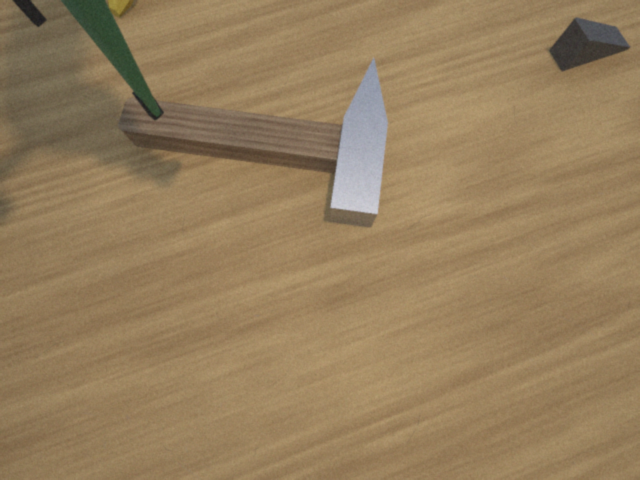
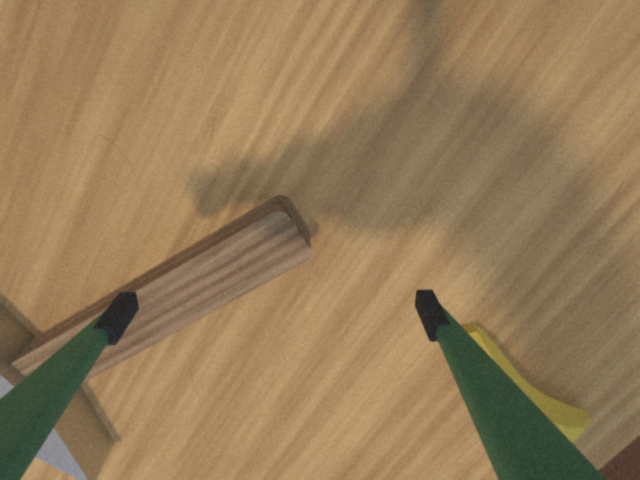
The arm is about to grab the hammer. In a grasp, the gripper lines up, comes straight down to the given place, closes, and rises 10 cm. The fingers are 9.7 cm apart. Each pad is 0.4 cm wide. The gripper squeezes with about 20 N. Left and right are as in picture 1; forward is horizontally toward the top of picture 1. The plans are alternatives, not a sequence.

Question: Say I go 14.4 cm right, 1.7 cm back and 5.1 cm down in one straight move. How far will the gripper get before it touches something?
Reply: About 12.2 cm

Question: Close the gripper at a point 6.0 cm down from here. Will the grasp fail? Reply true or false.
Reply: true
